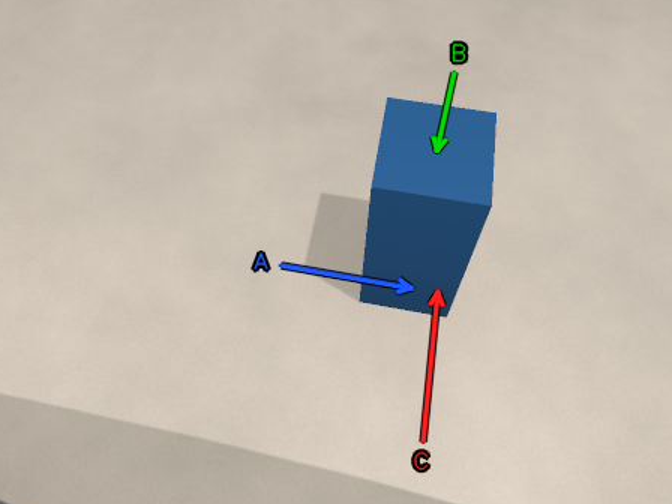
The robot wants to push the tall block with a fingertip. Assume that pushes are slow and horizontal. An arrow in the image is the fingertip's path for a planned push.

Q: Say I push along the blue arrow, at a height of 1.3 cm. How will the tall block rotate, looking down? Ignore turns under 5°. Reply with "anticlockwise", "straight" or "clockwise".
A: anticlockwise

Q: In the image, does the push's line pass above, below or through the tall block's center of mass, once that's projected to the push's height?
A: Below it

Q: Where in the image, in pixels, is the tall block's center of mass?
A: [419, 218]

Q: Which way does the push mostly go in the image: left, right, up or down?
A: right

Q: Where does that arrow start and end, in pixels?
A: From [282, 265] to [410, 288]
